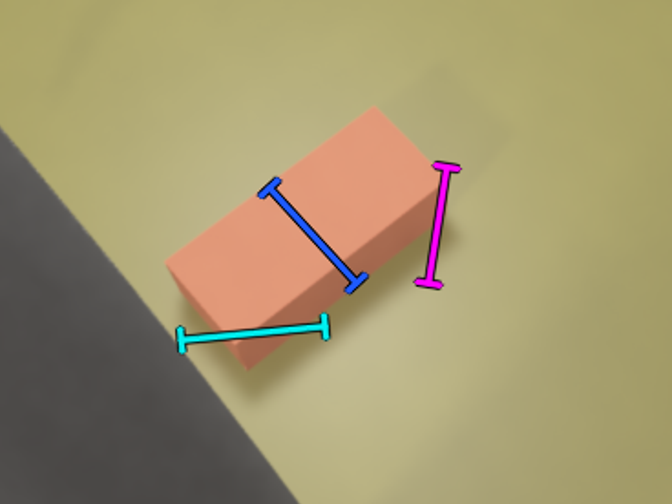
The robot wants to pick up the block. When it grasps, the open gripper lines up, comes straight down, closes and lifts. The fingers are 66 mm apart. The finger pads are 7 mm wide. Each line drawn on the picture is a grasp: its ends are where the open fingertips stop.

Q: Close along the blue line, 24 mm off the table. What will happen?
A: It's held firmly, and lifts cleanly.
